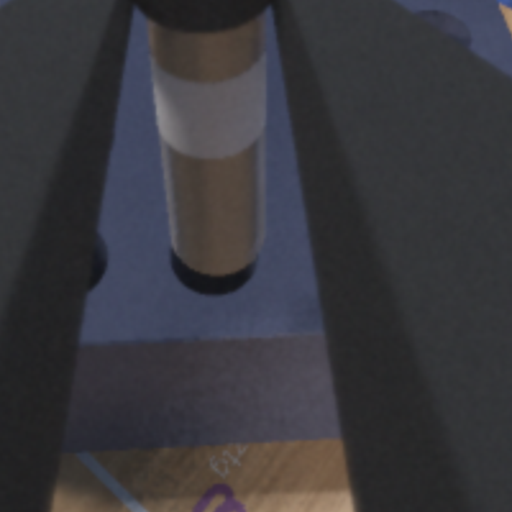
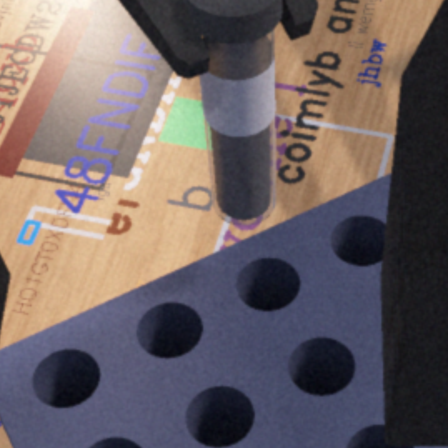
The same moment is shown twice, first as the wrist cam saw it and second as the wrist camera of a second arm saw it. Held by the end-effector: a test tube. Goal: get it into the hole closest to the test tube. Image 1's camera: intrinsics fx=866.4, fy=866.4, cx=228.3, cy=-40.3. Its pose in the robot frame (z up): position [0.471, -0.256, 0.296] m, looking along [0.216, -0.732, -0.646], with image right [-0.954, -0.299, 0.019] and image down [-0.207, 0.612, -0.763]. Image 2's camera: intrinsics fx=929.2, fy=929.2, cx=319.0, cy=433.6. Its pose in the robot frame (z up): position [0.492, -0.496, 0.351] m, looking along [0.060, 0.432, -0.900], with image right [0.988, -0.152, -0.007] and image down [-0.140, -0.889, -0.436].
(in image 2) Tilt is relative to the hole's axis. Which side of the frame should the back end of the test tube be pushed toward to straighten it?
Left
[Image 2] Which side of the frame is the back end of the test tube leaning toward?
Right
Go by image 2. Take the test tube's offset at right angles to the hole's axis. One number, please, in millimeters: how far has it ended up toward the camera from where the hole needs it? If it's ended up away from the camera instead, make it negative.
-10 mm
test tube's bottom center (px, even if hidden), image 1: [218, 235]
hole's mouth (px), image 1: [214, 254]
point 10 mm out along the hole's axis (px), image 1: [214, 226]
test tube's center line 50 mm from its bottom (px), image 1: [206, 29]
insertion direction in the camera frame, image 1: [-0.02, 0.76, 0.65]
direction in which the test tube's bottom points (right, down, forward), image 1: [0.02, 0.77, 0.64]
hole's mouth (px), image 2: [268, 284]
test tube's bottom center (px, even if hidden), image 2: [244, 203]
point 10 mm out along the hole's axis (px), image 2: [266, 262]
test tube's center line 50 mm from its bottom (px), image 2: [235, 44]
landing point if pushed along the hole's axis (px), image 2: [250, 257]
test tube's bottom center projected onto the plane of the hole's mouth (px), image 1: [216, 302]
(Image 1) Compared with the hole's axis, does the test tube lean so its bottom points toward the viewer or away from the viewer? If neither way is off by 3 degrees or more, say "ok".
ok
